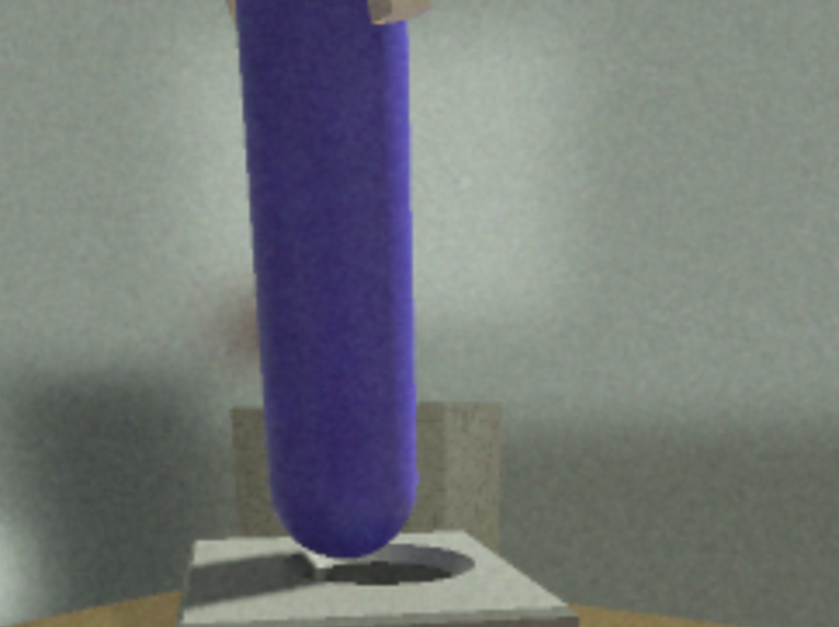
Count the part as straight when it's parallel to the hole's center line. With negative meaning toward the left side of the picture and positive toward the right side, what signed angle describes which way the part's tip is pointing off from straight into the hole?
+2°
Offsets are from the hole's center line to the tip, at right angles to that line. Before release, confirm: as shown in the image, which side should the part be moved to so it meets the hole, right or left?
Right
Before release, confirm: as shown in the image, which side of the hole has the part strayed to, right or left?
Left
